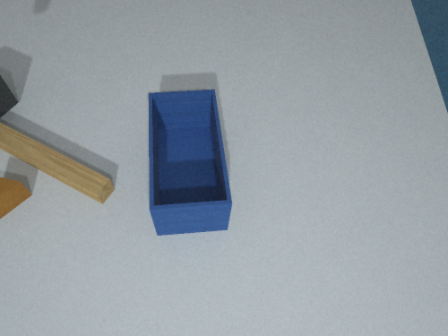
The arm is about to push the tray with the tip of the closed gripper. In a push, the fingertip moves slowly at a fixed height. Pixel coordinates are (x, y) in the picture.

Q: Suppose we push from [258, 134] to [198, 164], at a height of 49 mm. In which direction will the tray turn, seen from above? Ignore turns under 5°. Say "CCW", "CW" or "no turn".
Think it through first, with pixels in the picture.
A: In the picture, it goes mostly left.
The center of mass is at [187, 163]. Projected to the push's height, it's at [186, 148].
The push's line passes below the center of mass.
Pushing left, below the center of mass, turns it clockwise.
Answer: CW
